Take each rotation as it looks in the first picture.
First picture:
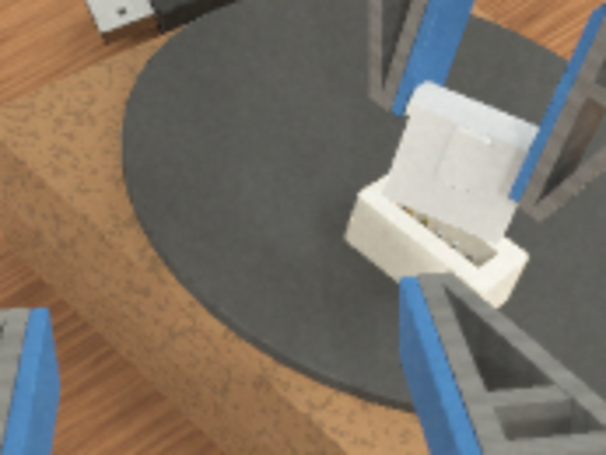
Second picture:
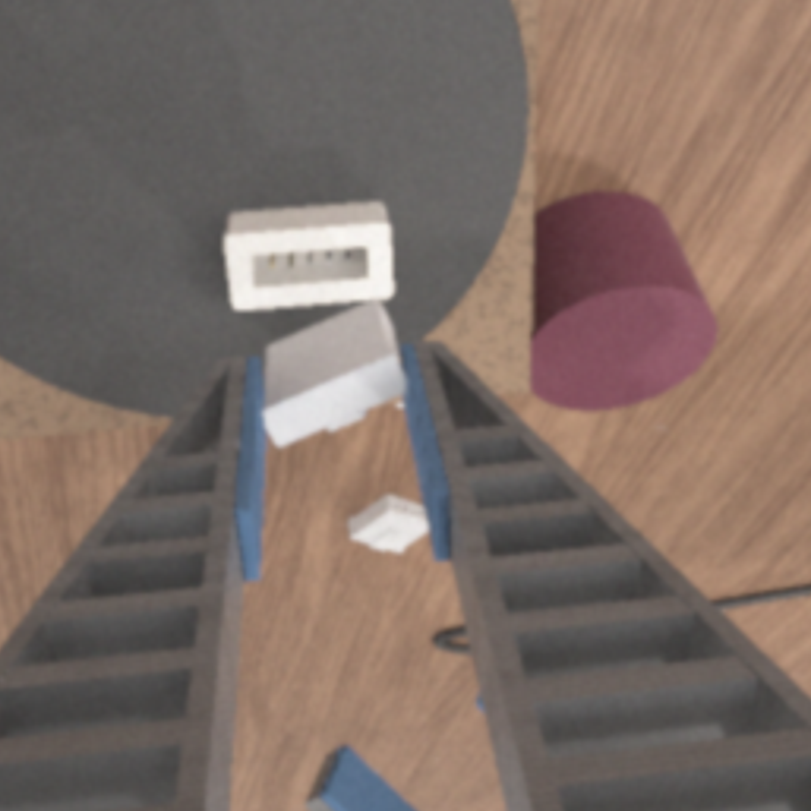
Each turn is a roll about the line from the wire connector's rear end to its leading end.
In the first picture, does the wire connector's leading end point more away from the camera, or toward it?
away
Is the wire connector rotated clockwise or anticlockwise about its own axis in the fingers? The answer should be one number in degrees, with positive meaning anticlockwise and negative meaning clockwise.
21
